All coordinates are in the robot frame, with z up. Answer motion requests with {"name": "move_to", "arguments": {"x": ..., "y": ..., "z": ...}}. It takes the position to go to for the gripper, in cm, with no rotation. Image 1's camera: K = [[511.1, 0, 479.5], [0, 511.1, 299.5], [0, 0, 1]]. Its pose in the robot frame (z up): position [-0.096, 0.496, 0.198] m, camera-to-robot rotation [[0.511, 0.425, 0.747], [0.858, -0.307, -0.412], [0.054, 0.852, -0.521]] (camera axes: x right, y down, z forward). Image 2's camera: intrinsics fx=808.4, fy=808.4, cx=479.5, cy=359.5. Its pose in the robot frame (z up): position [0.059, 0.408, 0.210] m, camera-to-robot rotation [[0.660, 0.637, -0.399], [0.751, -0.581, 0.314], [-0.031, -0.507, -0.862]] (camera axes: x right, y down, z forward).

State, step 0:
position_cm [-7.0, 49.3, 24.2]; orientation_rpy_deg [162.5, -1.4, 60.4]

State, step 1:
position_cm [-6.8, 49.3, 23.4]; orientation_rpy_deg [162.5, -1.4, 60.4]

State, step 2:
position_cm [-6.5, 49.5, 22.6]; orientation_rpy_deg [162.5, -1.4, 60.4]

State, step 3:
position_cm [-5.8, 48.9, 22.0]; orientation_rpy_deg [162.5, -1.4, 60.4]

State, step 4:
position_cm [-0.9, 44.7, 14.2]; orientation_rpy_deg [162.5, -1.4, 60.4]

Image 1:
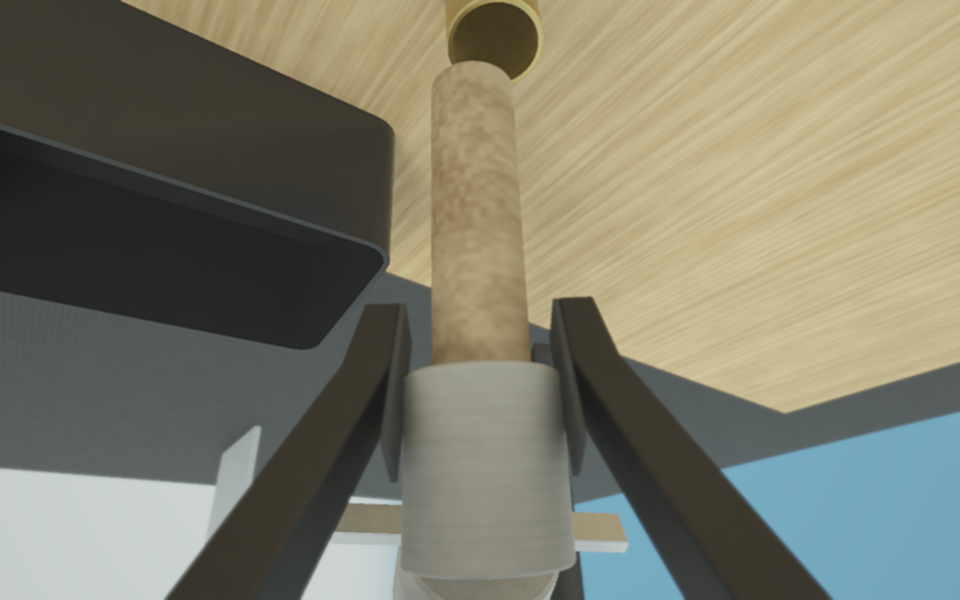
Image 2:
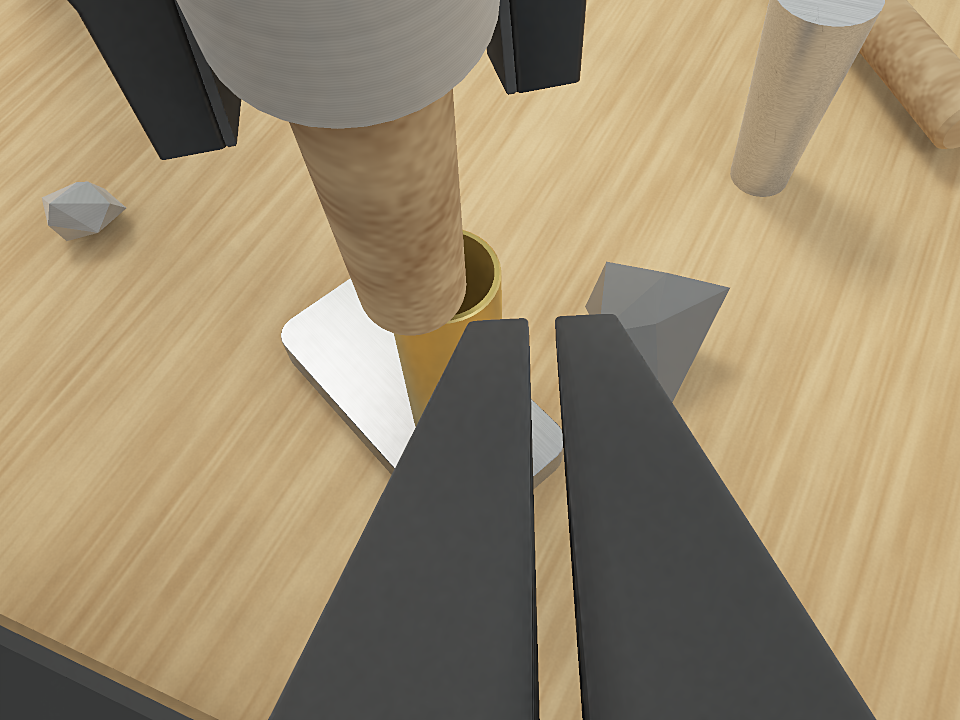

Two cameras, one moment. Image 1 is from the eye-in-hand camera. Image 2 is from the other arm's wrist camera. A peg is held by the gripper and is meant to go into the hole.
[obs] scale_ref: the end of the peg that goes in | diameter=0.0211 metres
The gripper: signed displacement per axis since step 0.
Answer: [6.1, -4.6, -10.0]

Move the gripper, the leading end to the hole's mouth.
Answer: {"name": "move_to", "arguments": {"x": -1.2, "y": 45.6, "z": 13.6}}
